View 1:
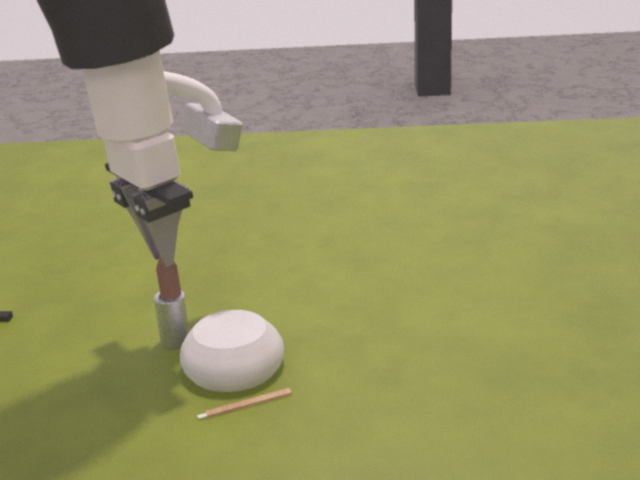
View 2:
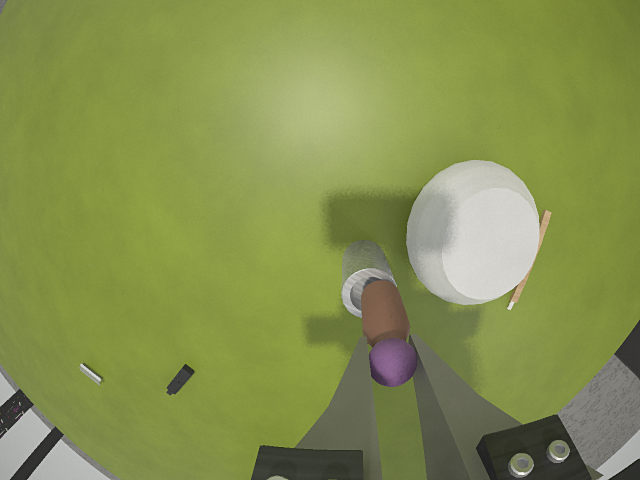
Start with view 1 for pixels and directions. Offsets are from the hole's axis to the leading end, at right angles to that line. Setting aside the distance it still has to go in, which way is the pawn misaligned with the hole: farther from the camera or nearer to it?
Nearer

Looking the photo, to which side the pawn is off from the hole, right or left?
Right
